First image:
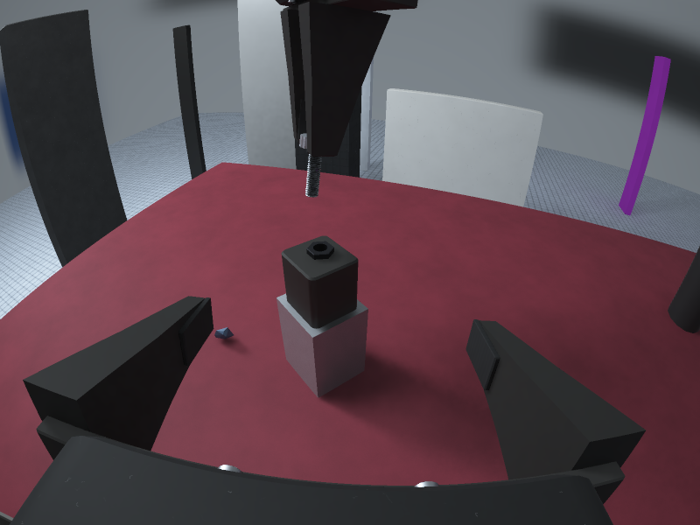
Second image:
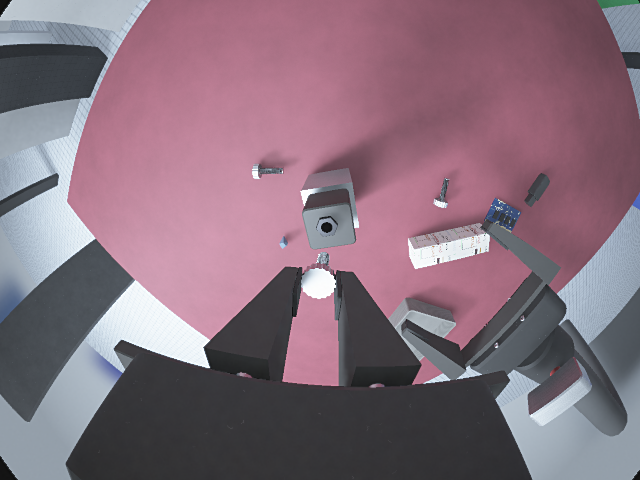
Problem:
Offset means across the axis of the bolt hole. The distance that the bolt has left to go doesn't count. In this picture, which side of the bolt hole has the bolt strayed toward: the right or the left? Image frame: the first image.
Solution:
It has strayed toward the left.
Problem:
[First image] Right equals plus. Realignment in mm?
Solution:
4.0 mm
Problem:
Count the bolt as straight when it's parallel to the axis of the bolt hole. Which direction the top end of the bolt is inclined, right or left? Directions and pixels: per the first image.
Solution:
It is inclined to the right.
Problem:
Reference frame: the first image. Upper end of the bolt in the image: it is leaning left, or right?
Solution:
right
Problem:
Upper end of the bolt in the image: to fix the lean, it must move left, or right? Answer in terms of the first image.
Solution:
left
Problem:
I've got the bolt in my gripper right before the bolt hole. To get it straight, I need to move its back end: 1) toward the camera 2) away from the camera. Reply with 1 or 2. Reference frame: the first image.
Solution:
1
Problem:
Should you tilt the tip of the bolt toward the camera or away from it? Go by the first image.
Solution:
away
